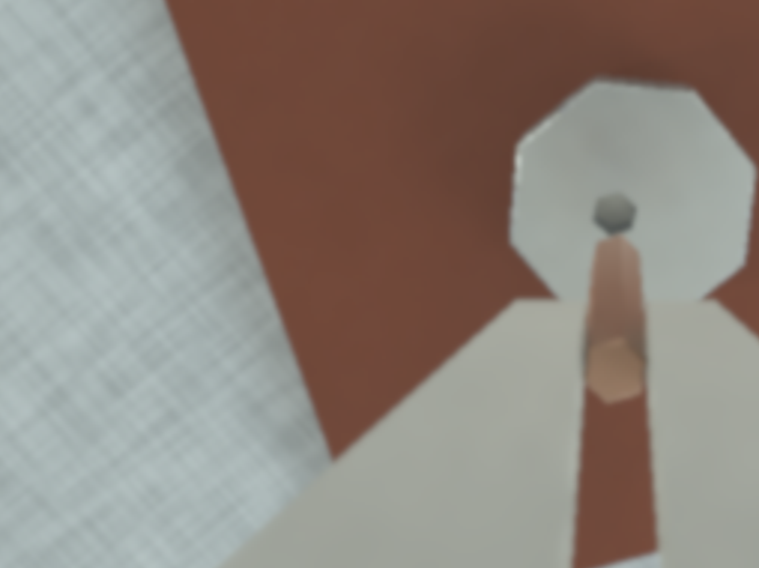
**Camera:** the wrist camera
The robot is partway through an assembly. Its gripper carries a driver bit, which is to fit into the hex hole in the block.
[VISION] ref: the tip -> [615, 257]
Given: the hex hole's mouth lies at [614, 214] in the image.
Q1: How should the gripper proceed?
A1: It's lined up and straight, so slide it straight in.
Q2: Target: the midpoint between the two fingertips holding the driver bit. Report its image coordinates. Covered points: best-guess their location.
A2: [615, 325]
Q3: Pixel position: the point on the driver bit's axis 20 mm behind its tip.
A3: [615, 299]
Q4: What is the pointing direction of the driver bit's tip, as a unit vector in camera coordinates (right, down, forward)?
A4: [0.00, -0.19, 0.98]
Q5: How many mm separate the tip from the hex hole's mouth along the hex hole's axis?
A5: Unclear from nearly end-on: about 20 to 39 mm. A look from the side would settle it.
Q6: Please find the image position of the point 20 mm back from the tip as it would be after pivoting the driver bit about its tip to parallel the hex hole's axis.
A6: [615, 300]
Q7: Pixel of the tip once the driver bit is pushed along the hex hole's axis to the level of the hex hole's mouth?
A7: [615, 214]
